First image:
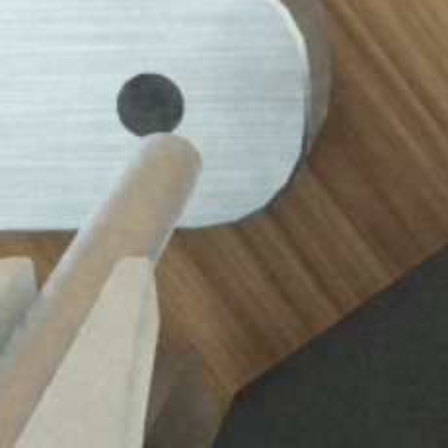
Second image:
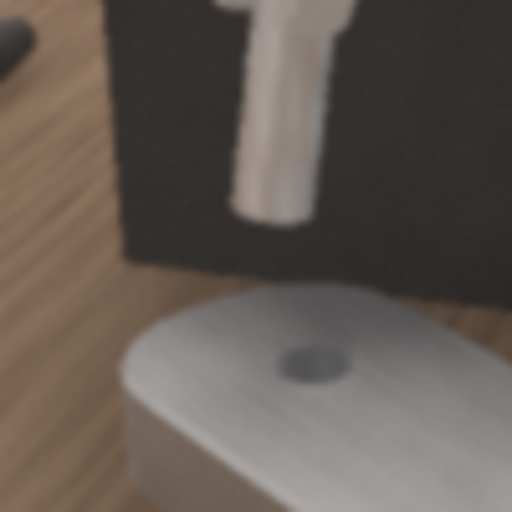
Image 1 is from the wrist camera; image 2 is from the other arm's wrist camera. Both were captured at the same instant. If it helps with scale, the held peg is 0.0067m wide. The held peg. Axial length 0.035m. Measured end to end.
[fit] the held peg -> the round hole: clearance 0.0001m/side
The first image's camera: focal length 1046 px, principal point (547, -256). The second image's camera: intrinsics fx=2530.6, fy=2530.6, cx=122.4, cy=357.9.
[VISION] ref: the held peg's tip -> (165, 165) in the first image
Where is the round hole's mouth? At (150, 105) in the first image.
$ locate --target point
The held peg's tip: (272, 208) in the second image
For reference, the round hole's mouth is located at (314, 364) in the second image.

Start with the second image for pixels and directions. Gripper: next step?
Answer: Tilt the held peg's back end 9° left and 5° toward the camera, pivoting on its tip. Move the held peg 3 mm right and 5 mm toward the camera. Then slide it straight in.
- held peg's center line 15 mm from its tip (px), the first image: (94, 288)
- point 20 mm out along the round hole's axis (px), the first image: (58, 203)
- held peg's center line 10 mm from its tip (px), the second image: (285, 95)
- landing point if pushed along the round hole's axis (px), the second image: (278, 337)
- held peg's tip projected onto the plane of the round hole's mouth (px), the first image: (209, 109)
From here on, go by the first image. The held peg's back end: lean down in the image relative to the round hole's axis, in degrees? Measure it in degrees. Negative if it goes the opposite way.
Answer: +10
